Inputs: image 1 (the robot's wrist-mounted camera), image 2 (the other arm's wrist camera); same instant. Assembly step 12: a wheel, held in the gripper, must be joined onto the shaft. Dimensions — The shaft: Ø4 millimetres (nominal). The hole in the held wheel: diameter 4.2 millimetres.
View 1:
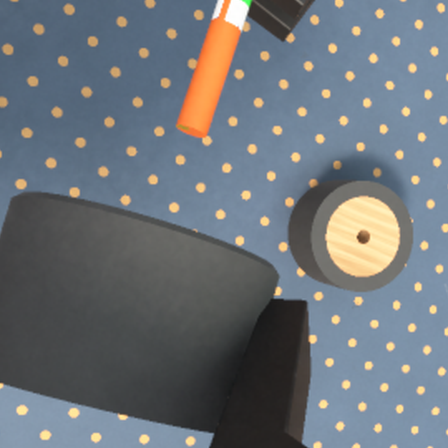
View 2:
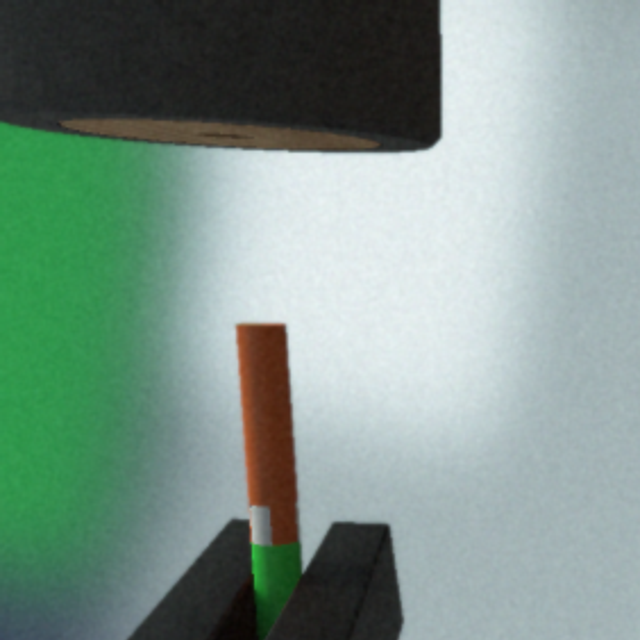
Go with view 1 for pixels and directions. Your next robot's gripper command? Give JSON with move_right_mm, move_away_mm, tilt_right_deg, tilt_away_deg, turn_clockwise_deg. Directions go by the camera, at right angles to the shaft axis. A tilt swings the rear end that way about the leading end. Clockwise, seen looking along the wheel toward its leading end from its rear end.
{"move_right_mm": 0.5, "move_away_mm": 1.5, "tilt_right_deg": -2, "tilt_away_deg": -1, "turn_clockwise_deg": 0}
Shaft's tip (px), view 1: (191, 131)
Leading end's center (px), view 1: (152, 234)
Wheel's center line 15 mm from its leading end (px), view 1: (117, 352)
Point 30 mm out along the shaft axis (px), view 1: (115, 357)
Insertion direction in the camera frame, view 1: [0.28, -0.95, 0.13]
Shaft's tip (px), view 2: (261, 323)
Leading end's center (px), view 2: (226, 136)
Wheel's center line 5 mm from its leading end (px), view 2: (223, 68)
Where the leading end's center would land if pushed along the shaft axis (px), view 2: (240, 324)
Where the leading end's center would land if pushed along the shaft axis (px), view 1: (188, 126)
